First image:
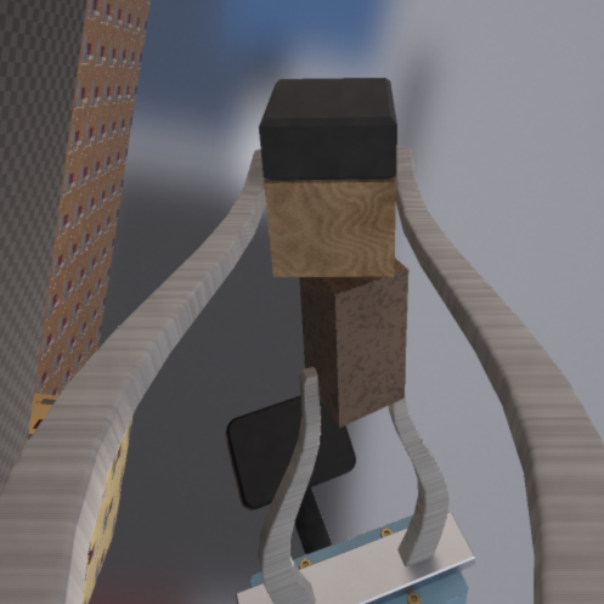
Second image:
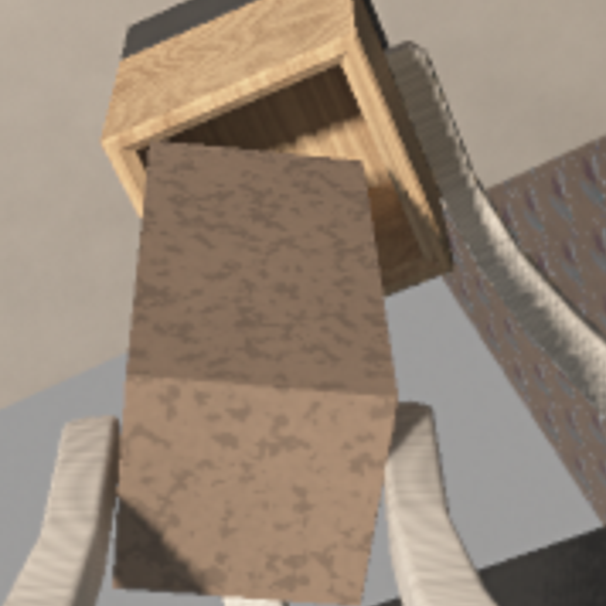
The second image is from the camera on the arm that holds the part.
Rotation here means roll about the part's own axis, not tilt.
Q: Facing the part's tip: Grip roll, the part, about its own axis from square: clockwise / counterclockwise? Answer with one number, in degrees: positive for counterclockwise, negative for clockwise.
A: 10

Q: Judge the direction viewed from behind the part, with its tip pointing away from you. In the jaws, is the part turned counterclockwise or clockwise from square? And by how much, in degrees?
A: clockwise, 10°

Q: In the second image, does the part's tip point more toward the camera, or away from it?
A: away

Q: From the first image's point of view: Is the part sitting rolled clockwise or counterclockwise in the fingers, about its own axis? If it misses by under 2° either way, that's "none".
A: counterclockwise

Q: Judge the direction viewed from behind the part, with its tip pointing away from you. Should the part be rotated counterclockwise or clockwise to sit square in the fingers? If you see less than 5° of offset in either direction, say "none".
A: counterclockwise
